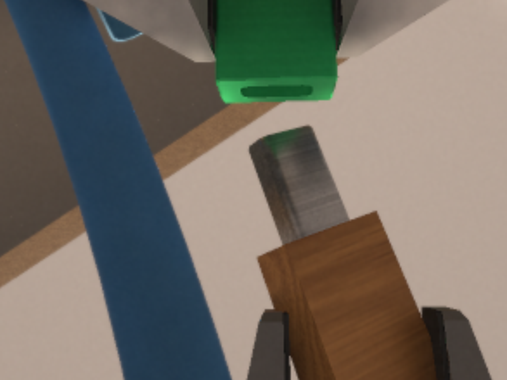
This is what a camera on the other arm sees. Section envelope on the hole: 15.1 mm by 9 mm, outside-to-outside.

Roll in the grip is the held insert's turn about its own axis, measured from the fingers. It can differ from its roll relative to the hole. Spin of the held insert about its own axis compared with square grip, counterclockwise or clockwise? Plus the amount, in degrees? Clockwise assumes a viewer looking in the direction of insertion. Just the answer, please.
Clockwise, 30°
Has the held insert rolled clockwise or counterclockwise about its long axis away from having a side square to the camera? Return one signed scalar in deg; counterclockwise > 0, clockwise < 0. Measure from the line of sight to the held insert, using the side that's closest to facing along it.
-34
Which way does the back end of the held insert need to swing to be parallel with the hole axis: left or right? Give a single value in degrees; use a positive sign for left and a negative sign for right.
+19
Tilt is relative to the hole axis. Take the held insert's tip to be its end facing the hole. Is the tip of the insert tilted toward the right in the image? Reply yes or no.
no
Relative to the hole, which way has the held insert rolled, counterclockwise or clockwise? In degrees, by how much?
Clockwise, 30°
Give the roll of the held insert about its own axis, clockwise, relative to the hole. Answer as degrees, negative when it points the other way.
+30
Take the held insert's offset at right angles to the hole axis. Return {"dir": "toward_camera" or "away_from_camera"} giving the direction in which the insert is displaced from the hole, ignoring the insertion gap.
{"dir": "away_from_camera"}
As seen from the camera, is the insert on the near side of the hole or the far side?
far
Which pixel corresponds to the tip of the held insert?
[279, 136]
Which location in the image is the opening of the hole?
[276, 91]
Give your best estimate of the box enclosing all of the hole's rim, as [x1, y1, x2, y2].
[239, 84, 313, 97]
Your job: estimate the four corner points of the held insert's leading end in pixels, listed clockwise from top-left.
[245, 149], [261, 136], [313, 123], [295, 136]
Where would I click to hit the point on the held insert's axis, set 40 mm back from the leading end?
[350, 320]
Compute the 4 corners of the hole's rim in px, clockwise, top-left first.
[239, 86], [313, 84], [311, 95], [242, 97]
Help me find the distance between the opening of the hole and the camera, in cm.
13.1 cm
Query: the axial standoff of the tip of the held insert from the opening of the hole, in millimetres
6.8 mm
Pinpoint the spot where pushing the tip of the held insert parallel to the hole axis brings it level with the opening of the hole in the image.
[278, 106]
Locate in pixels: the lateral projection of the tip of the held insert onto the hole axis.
[277, 123]
